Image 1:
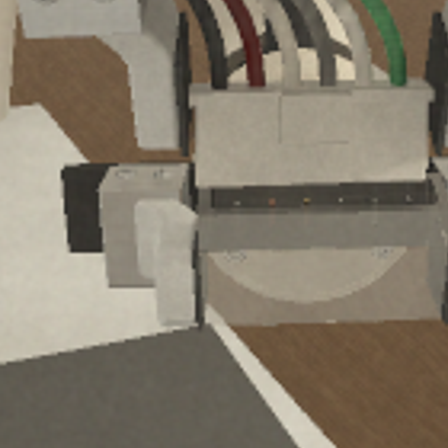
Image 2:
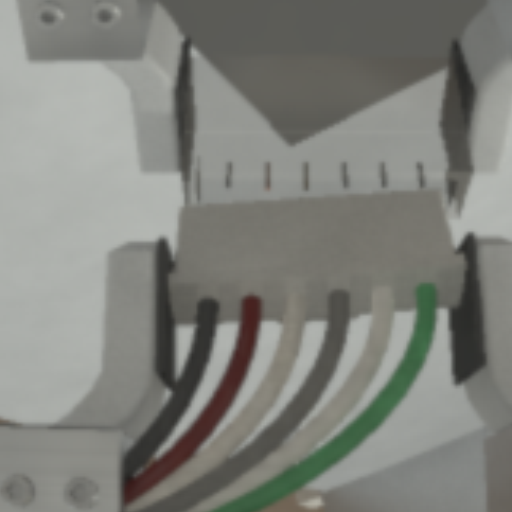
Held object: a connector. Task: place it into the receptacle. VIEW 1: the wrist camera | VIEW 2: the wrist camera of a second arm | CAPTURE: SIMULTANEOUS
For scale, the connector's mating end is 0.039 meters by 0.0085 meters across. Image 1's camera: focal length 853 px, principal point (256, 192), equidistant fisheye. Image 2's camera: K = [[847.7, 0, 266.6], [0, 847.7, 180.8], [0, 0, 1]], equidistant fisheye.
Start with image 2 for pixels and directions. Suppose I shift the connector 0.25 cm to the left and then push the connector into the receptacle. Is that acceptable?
No. That move goes the wrong way. Tilt the connector's rear end 12° further from the camera, pivoting on its leading end. Twist it 4° clockwise, as seen from its rear end. Shift the connector 0.25 cm to the right. Then slide it straight in.

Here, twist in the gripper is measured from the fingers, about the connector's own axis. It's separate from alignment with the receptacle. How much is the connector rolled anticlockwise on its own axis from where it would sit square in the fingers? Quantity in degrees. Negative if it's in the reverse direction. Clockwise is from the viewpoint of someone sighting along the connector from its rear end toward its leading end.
4

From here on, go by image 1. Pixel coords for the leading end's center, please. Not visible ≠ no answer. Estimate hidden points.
(310, 176)

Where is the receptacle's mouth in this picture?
(323, 192)

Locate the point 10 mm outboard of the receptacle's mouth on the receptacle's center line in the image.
(324, 141)

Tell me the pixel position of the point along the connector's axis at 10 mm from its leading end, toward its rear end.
(310, 120)

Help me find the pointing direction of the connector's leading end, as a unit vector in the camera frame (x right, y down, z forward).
[0.01, 0.95, 0.32]

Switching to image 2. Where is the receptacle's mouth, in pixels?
(326, 196)

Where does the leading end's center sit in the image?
(311, 216)

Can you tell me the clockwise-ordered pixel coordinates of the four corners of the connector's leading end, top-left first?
(178, 204), (441, 186), (438, 227), (186, 244)

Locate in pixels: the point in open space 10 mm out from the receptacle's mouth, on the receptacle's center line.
(329, 252)

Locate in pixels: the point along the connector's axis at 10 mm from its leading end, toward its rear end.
(315, 265)

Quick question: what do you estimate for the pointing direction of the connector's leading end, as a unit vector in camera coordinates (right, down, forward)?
[-0.01, -0.66, 0.75]

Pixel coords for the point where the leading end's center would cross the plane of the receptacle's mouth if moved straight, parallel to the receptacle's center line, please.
(310, 198)

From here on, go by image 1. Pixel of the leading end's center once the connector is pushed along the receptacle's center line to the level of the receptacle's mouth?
(309, 194)

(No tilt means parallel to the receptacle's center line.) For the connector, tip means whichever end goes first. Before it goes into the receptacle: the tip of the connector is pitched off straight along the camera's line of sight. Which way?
Toward the lens
